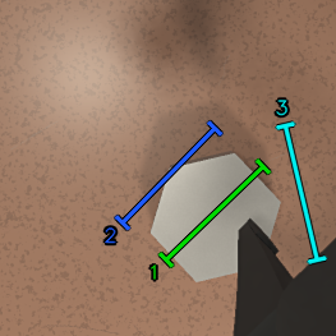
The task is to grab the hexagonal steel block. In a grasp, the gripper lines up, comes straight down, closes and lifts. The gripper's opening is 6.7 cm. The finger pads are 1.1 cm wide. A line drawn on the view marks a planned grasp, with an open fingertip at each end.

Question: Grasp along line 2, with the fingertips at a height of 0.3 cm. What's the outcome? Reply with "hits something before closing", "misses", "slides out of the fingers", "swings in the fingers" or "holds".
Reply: slides out of the fingers
